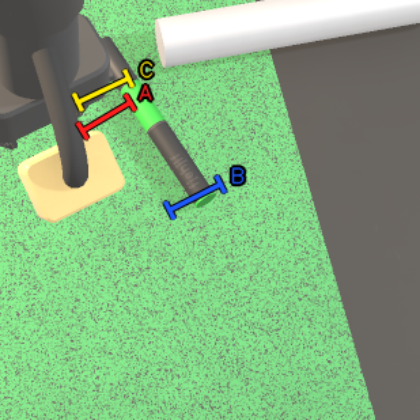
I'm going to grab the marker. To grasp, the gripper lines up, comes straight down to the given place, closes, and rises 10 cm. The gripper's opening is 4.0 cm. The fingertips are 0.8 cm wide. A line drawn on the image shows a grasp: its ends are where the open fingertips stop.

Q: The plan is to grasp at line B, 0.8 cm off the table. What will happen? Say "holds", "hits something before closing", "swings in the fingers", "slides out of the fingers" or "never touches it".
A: holds
